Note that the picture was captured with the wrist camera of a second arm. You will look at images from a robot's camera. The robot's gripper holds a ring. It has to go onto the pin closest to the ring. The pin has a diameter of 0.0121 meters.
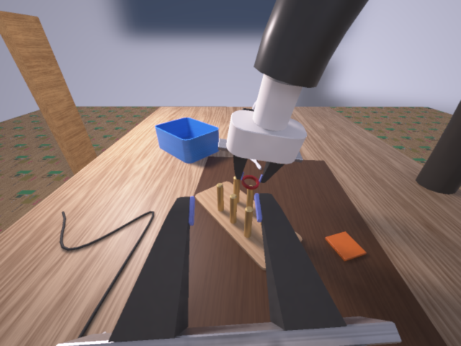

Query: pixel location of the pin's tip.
(250, 186)

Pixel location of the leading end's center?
(250, 183)

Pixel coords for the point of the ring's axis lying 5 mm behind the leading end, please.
(250, 181)

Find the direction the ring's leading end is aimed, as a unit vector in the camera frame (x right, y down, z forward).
[-0.16, 0.72, 0.67]

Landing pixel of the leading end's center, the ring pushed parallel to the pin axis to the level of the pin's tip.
(249, 189)

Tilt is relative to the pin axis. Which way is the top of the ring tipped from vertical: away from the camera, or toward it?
toward

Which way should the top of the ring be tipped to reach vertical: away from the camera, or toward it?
away

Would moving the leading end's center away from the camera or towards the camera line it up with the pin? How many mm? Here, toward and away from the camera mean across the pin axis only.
Can't tell exactly from this view: somewhere between 5.0 mm away and 18.0 mm away. I'd look again from closer, or from another side.
